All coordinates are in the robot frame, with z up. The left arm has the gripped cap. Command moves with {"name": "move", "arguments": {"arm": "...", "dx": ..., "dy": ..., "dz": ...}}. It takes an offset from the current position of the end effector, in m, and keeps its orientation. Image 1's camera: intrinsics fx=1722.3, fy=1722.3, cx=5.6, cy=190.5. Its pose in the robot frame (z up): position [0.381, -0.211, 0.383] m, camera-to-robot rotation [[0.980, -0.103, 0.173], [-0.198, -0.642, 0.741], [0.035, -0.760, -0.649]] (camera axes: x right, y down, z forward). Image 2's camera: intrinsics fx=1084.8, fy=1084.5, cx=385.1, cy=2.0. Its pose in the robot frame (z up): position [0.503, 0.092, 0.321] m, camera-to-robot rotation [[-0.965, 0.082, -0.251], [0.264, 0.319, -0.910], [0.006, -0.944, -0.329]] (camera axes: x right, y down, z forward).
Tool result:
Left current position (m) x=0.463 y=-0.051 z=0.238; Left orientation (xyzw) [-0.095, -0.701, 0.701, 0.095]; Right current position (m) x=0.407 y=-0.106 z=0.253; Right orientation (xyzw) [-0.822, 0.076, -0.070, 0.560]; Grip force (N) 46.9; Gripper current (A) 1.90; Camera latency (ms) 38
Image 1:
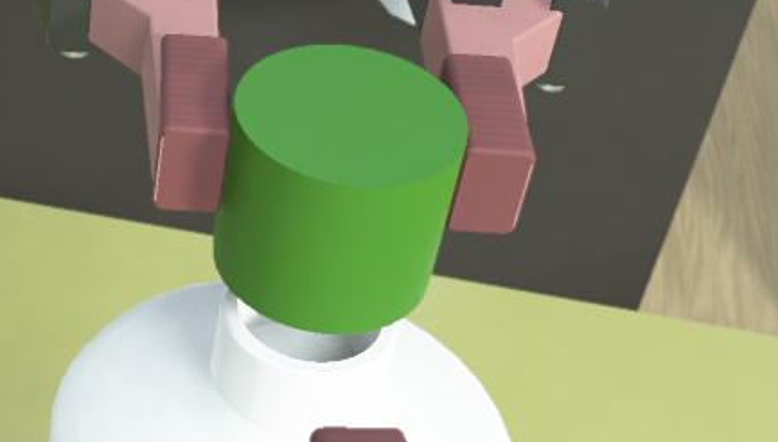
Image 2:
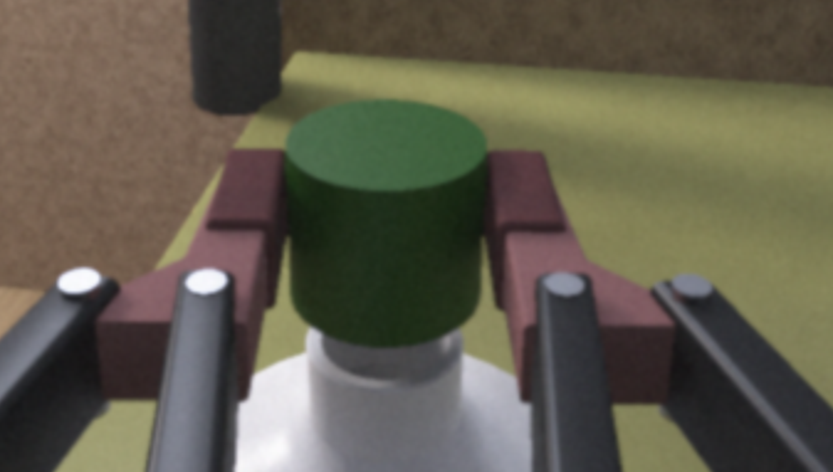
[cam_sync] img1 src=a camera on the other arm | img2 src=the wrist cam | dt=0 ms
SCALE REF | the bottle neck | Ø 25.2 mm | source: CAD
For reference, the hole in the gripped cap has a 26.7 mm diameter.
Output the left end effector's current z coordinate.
0.238 m
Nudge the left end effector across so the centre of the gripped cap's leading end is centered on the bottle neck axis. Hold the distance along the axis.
{"name": "move", "arguments": {"arm": "left", "dx": 0.000, "dy": 0.000, "dz": 0.000}}
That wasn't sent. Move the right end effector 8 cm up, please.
{"name": "move", "arguments": {"arm": "right", "dx": 0.000, "dy": 0.000, "dz": 0.080}}
